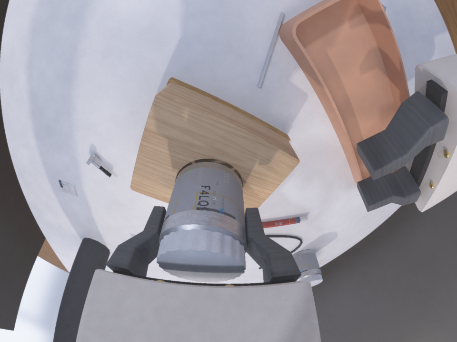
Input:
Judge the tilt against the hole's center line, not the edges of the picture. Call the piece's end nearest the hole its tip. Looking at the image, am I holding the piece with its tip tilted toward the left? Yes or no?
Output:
No
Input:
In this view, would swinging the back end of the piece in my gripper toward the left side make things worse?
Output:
Yes
